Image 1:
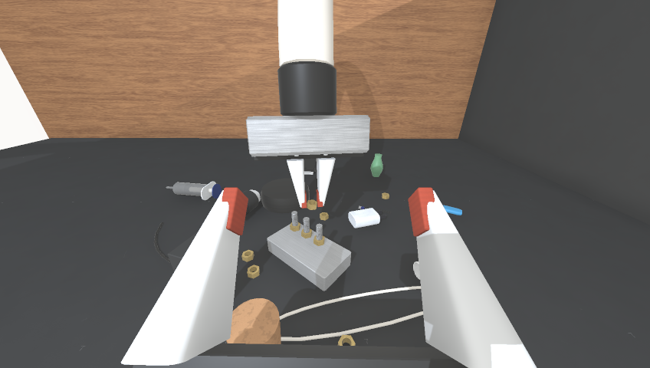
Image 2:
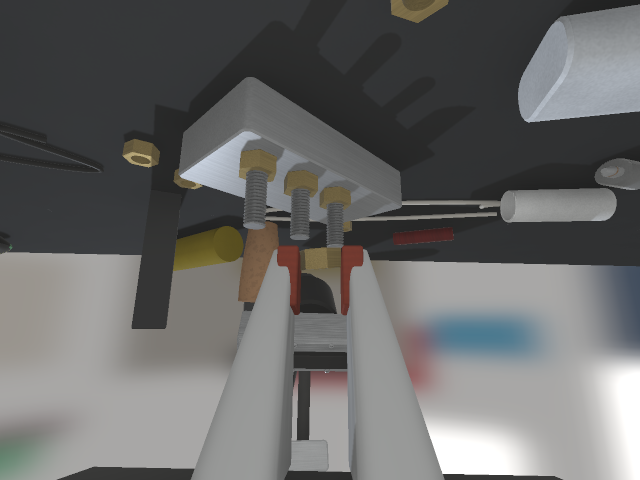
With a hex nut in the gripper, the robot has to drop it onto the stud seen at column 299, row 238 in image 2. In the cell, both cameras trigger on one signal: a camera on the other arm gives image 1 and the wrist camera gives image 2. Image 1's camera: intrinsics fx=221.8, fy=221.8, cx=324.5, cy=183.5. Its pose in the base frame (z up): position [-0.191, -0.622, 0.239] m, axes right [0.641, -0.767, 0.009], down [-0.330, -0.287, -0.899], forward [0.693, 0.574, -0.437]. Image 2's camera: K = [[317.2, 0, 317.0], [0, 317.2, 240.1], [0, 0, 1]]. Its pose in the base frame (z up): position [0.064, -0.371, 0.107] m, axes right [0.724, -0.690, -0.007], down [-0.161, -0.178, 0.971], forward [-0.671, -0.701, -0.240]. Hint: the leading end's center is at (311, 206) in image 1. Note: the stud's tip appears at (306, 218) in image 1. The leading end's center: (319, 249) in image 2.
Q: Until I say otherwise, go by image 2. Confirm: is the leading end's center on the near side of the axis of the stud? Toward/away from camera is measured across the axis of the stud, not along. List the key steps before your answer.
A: Image 2: leading end at (319, 249), stud at (299, 238)
Image 1: leading end at (311, 206), stud at (306, 218)
Let g be the gap along the axis, d the offset away from image 2's camera, and s the offset to the right in image 2
s ≈ 7.5 mm
In image 2 it looks 3.8 mm out along the axis: 0.97 g + 0.25 d - 0.01 s = 3.8
In image 1 it looks 15.0 mm out along the axis: 0.82 g - 0.57 d - 0.01 s = 15.0
Solving: g = 7.9 mm, d = -15.1 mm
=> Yes
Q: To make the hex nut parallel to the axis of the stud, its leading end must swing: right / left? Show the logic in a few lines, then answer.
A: Leading end at (319, 249)
10 mm back along its center line: (321, 278)
If it were straight, that would be at (319, 278)
The difference has a component of 2.3 px right
At about 2.91 px/mm, that's 2.3 / 2.91 = 0.8 mm
Its tail end leans asin(0.8 / 10) = 5° that way, so its leading end points left
=> Right
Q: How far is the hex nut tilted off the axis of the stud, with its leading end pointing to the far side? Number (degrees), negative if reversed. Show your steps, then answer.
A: If it were straight, the hex nut would be seen about 78° from end-on
It's seen about 85° from end-on
Its tail end leans 85 - 78 = 7° to the far side, so its leading end points to the near side
=> -7
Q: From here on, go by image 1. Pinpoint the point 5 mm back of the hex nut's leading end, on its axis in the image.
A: (312, 203)
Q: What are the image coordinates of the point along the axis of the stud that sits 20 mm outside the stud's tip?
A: (305, 205)
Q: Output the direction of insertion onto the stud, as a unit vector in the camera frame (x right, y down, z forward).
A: [-0.01, 0.90, 0.44]
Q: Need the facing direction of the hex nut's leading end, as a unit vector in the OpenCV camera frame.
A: [-0.10, 0.83, 0.54]
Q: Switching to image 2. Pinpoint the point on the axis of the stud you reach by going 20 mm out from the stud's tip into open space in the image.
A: (298, 288)
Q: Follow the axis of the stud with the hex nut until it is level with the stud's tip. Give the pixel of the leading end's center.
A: (319, 227)
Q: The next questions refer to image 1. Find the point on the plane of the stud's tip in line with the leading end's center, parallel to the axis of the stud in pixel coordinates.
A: (311, 211)
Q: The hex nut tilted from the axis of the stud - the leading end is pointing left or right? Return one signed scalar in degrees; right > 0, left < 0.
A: -5
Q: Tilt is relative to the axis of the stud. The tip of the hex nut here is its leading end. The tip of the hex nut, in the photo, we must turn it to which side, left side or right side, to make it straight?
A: right
